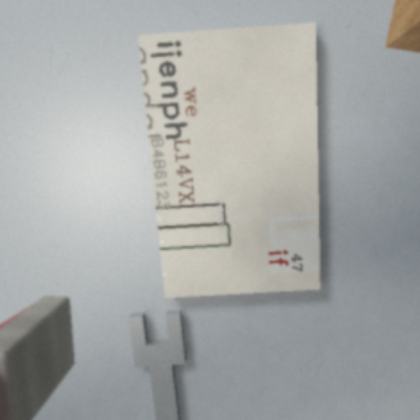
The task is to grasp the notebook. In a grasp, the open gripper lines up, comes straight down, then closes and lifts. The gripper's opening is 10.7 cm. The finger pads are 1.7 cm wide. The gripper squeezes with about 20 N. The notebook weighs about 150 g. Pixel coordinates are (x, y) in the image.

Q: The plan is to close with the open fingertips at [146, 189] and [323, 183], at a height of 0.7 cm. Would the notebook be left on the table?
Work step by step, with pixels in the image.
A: Way in: clear.
The fingers overlap it by 0.6 cm from their tips.
Width at the pads: 9.7 cm
Once gripped, the pads press on it head-on.
Weight: about 150 g
Center of mass: [234, 169], 1.0 cm horizontally from the middle of where it's gripped
The pads can hold that.
Answer: No
